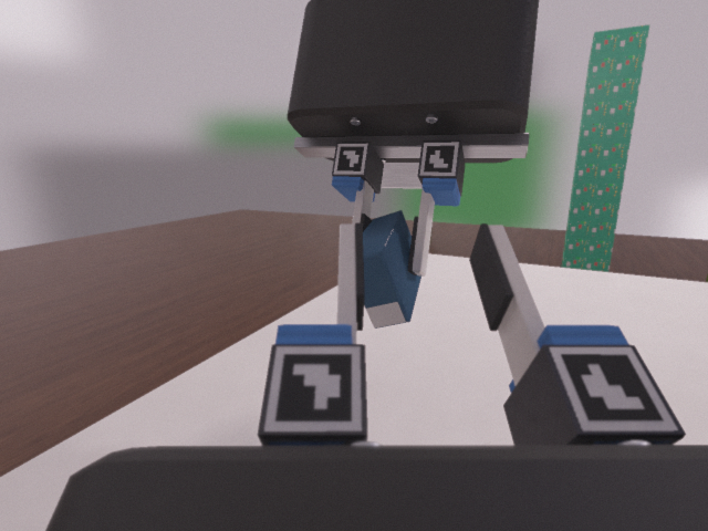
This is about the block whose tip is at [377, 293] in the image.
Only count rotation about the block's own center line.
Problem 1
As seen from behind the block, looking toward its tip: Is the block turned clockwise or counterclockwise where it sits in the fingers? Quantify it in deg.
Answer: 19° clockwise
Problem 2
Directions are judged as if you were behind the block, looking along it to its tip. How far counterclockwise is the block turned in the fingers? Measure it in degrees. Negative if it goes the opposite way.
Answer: -19
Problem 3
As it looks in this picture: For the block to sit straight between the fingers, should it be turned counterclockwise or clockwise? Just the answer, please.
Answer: clockwise
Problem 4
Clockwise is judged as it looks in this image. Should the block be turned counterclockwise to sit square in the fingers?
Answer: no
